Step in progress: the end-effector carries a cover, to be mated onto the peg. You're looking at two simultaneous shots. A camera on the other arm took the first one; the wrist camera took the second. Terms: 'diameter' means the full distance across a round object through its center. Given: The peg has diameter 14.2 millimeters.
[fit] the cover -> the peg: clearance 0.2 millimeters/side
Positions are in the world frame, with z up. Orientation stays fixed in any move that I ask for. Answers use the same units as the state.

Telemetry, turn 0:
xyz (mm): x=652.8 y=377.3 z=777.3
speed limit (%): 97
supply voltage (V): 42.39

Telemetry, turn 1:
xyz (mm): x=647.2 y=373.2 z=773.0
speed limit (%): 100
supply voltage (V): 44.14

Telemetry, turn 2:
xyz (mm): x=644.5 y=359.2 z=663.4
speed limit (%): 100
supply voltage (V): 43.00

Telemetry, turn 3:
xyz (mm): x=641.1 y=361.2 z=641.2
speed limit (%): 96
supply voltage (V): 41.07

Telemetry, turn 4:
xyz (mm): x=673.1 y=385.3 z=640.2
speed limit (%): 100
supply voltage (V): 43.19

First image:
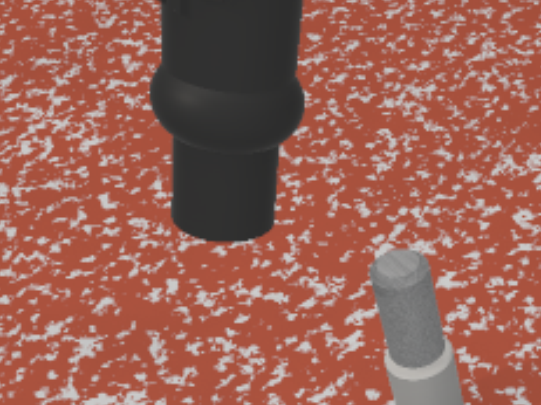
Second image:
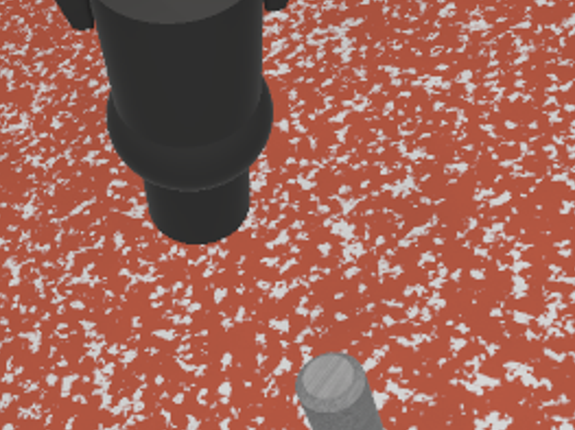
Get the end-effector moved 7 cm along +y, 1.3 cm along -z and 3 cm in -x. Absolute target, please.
x=643.1 y=455.3 z=627.2
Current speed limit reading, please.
100%
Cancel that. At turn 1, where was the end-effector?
x=647.2 y=373.2 z=773.0
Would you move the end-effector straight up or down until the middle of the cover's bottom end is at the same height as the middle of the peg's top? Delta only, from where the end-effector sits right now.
x=0.0 y=0.0 z=-26.7
